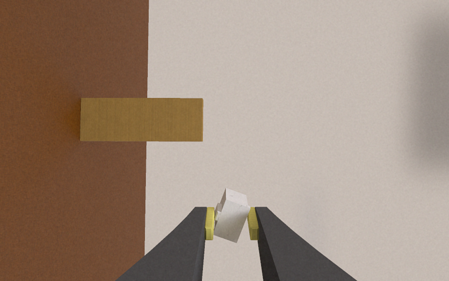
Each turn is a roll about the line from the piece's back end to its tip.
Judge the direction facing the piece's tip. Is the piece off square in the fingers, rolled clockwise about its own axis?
no
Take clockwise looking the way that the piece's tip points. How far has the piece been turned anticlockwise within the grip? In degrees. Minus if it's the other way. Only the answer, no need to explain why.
-20.5
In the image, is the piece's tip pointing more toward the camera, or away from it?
away
